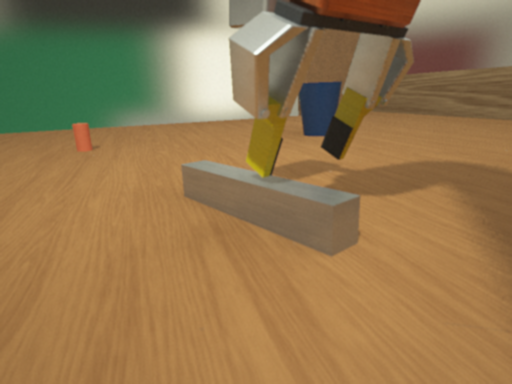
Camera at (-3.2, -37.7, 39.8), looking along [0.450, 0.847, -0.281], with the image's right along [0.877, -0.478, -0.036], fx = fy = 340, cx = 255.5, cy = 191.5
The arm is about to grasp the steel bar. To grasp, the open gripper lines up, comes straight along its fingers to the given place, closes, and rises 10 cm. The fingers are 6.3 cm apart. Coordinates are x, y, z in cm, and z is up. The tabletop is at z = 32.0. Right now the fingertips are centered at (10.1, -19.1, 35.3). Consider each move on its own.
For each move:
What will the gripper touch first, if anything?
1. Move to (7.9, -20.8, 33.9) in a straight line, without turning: The steel bar
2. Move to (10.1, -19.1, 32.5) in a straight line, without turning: The steel bar
